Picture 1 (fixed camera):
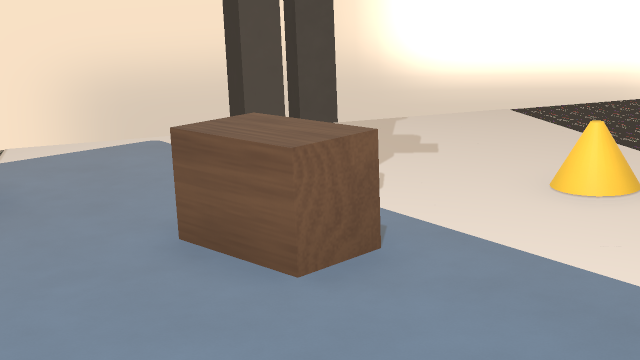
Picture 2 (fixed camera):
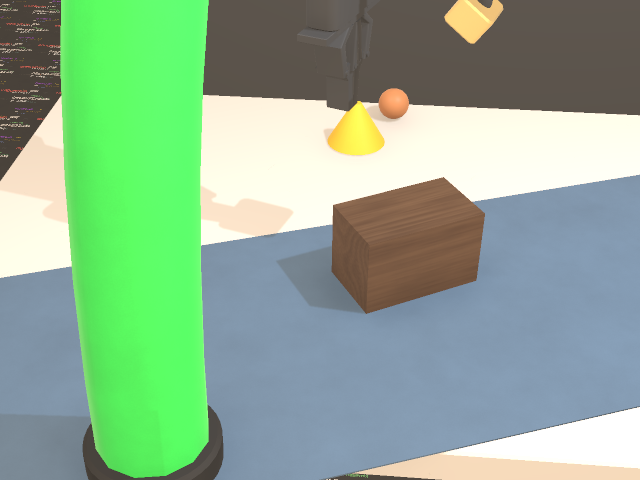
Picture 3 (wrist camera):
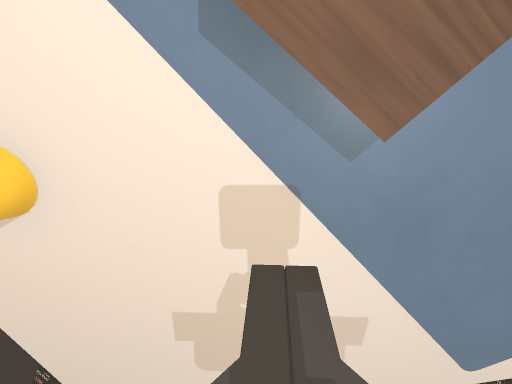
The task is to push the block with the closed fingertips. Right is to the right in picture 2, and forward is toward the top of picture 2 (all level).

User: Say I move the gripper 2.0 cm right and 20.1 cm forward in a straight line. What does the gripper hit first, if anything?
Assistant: Nothing
